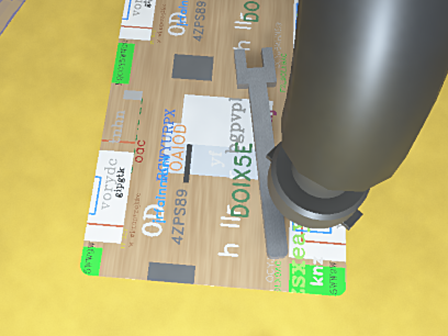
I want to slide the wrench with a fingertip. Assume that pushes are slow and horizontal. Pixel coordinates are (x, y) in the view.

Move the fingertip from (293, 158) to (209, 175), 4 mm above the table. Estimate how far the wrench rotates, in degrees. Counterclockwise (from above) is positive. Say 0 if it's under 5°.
-37
